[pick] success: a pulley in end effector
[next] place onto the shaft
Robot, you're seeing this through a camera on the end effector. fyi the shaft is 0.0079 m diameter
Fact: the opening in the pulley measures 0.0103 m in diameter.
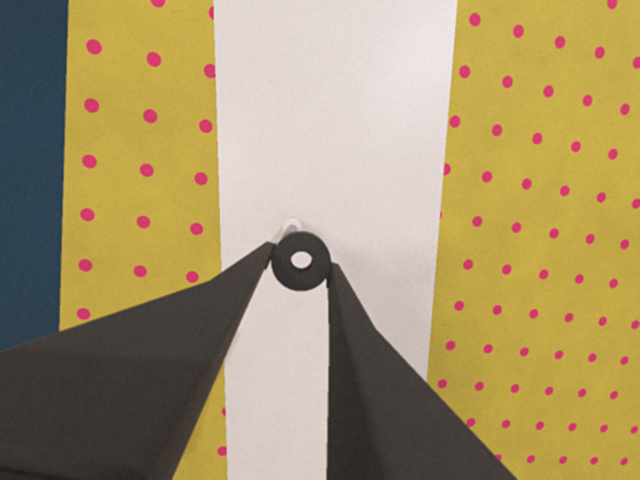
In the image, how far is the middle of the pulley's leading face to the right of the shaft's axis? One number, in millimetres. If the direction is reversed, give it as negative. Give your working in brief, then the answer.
Leading end at (301, 258), shaft at (289, 238)
Gap along the axis ≈ 1.5 mm
Pushed straight on, it lands at (301, 257)
Its miss has a component of 11.1 px to the right
Scale that way ≈ 1.94 px/mm
Offset = 11.1 / 1.94 = 5.7 mm
=> 5.7
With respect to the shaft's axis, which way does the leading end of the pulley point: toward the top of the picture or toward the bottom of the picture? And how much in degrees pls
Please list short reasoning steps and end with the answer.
Leading end at (301, 258)
10 mm back along its center line: (301, 262)
If it were straight, that would be at (301, 262)
The difference has a component of 0.2 px toward the bottom of the picture
At about 2.07 px/mm, that's 0.2 / 2.07 = 0.1 mm
Its tail end leans asin(0.1 / 10) = 1° that way, so its leading end points toward the top of the picture
=> 1° up
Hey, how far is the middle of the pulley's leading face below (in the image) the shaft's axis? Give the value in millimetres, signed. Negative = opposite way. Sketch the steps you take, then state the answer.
Leading end at (301, 258), shaft at (289, 238)
Gap along the axis ≈ 1.5 mm
Pushed straight on, it lands at (301, 257)
Its miss has a component of 18.8 px toward the bottom of the picture
Scale that way ≈ 1.91 px/mm
Offset = 18.8 / 1.91 = 9.8 mm
=> 9.8
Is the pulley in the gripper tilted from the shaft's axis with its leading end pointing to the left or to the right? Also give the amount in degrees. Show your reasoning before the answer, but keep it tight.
Leading end at (301, 258)
10 mm back along its center line: (301, 262)
If it were straight, that would be at (301, 262)
The difference has a component of 0.4 px to the left
At about 2.12 px/mm, that's 0.4 / 2.12 = 0.2 mm
Its tail end leans asin(0.2 / 10) = 1° that way, so its leading end points to the right
=> 1° right
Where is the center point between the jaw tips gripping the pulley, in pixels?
(301, 256)
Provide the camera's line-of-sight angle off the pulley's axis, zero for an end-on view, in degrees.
12
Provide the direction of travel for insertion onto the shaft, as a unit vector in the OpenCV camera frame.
[-0.10, -0.12, 0.99]
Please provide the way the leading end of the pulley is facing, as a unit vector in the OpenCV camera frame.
[-0.08, -0.13, 0.99]
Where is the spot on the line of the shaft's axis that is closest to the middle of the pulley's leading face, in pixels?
(289, 239)
